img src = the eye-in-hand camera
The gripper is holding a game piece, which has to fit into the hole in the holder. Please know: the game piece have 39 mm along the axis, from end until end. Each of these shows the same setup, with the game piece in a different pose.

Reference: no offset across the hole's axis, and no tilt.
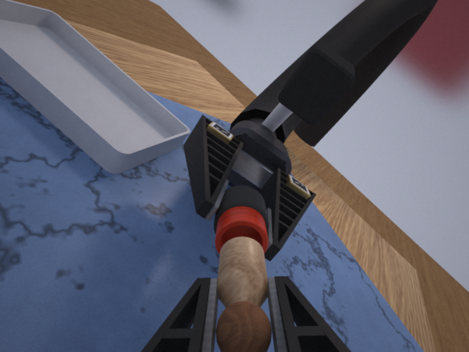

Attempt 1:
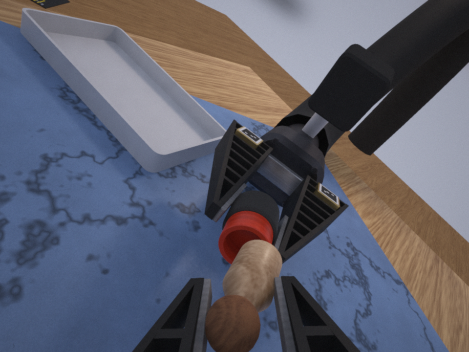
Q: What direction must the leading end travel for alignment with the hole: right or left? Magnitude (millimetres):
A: left, 7.2 mm
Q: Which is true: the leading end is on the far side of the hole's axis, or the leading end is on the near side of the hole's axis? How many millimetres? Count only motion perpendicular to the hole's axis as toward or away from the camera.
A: near side, 1.7 mm
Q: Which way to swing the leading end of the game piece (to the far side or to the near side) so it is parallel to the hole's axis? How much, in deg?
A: near side, 3.2°

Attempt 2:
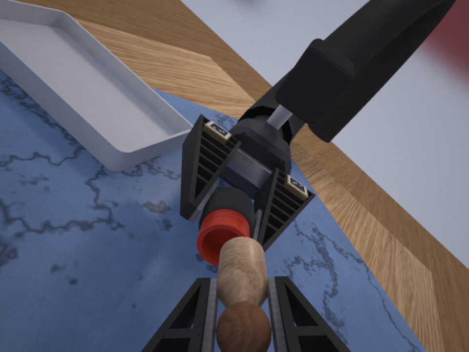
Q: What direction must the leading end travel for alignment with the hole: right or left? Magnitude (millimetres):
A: left, 7.7 mm
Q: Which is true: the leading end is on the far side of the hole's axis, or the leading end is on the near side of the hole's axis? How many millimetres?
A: near side, 2.4 mm
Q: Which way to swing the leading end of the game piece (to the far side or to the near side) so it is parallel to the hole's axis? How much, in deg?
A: near side, 1.7°

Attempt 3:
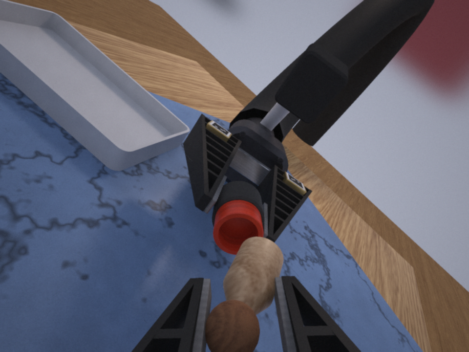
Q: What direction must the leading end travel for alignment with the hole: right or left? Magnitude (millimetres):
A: left, 8.6 mm
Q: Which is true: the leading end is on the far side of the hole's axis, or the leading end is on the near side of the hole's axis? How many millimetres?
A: near side, 0.3 mm
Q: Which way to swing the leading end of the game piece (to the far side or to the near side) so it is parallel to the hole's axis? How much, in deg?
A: far side, 0.5°

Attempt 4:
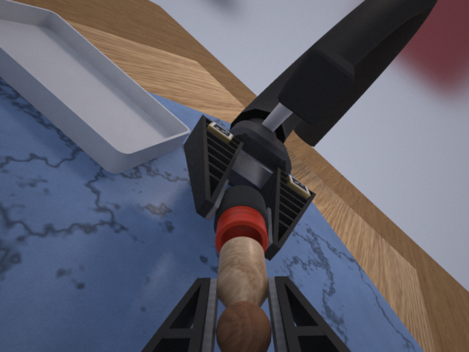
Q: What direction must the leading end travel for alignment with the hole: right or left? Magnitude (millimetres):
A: 0.0 mm
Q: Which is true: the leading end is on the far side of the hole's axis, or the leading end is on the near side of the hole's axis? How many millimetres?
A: 0.0 mm
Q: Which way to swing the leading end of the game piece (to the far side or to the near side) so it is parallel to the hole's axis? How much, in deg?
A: 0.0°

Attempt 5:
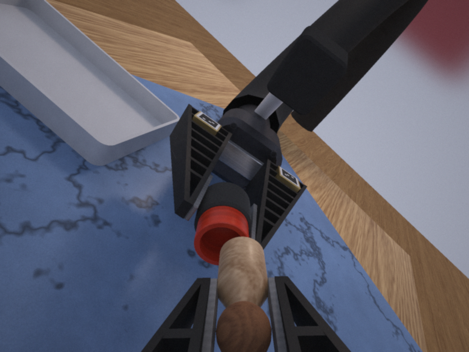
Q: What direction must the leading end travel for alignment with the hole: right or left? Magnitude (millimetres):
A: left, 7.7 mm
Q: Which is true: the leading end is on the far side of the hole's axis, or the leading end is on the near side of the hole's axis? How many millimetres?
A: far side, 1.4 mm
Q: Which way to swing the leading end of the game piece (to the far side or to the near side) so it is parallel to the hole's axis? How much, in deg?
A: near side, 3.6°

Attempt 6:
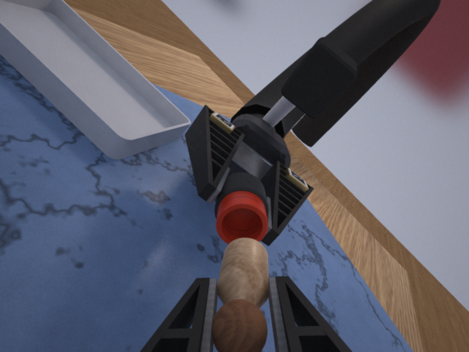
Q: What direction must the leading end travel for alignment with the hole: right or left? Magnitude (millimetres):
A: left, 1.1 mm
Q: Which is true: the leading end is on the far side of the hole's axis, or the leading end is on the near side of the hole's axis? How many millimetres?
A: far side, 5.6 mm
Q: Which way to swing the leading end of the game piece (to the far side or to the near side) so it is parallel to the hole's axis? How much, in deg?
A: near side, 2.7°

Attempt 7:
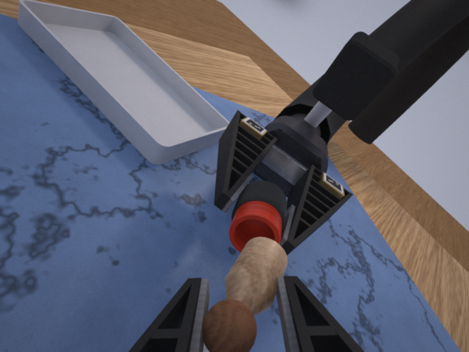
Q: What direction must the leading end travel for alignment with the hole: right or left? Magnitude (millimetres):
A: left, 5.8 mm
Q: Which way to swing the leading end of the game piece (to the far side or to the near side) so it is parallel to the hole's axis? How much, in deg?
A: far side, 2.8°
